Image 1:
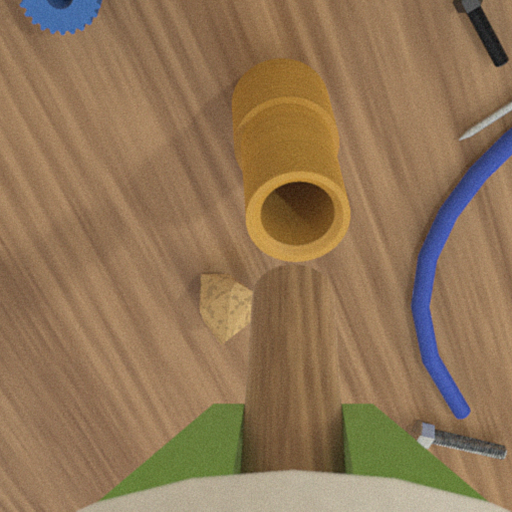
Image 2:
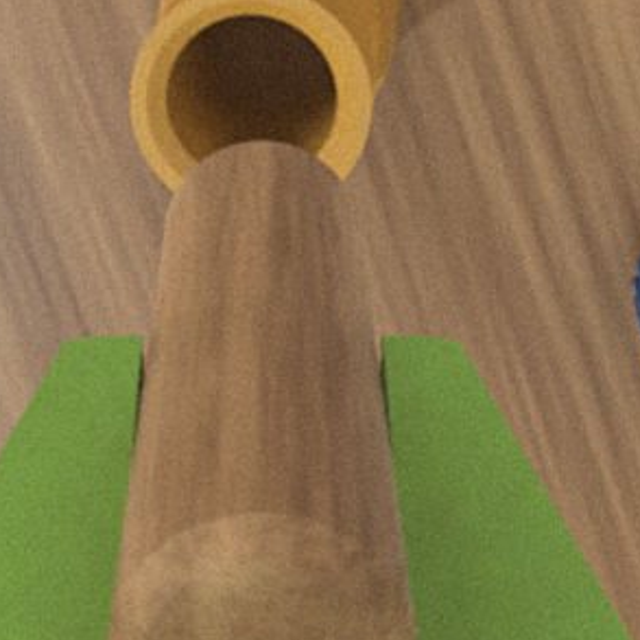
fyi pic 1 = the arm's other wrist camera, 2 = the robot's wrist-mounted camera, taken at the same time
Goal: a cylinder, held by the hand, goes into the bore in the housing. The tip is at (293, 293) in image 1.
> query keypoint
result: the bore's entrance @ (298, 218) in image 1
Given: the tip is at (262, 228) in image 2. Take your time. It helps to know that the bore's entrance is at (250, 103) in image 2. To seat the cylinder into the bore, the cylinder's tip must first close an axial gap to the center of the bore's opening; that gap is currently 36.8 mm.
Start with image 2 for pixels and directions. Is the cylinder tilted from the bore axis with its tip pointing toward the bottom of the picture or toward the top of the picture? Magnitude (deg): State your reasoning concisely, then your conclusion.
Tip at (262, 228)
50 mm back along its center line: (262, 451)
If it were straight, that would be at (208, 435)
The difference has a component of 14.5 px toward the bottom of the picture
At about 13.14 px/mm, that's 14.5 / 13.14 = 1.1 mm
Its rear end leans asin(1.1 / 50) = 1° that way, so its tip points toward the top of the picture
=> up, 1°
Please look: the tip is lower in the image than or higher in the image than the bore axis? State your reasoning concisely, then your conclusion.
Tip at (262, 228), bore at (250, 103)
Gap along the axis ≈ 36.8 mm
Pushed straight in, it lands at (287, 130)
Its miss has a component of 25.5 px toward the bottom of the picture
Scale that way ≈ 8.88 px/mm
Offset = 25.5 / 8.88 = 2.9 mm
=> lower
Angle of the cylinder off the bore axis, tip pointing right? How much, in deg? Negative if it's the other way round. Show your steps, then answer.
Tip at (262, 228)
50 mm back along its center line: (262, 451)
If it were straight, that would be at (208, 435)
The difference has a component of 53.9 px right
At about 14.1 px/mm, that's 53.9 / 14.1 = 3.8 mm
Its rear end leans asin(3.8 / 50) = 4° that way, so its tip points left
=> -4
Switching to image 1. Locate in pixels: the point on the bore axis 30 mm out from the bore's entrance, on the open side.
(309, 286)
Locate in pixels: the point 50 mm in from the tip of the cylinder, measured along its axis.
(293, 455)
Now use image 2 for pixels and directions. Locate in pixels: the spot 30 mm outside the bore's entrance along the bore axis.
(224, 177)
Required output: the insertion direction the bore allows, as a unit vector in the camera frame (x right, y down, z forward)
[0.09, -0.30, 0.95]
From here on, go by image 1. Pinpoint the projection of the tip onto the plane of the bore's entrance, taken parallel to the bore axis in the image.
(281, 208)
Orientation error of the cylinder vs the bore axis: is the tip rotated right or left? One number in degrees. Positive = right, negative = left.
4
